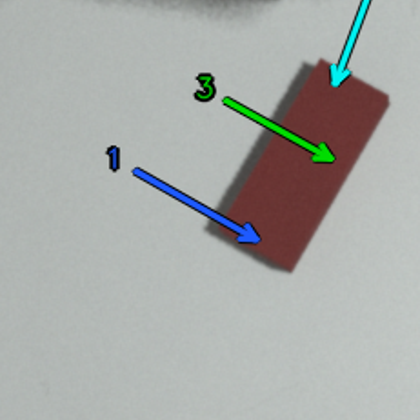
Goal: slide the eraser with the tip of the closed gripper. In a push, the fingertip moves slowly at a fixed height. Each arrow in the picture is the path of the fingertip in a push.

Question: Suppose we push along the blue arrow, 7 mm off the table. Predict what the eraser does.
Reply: It slides, and turns counterclockwise by about 25° (seen from above).
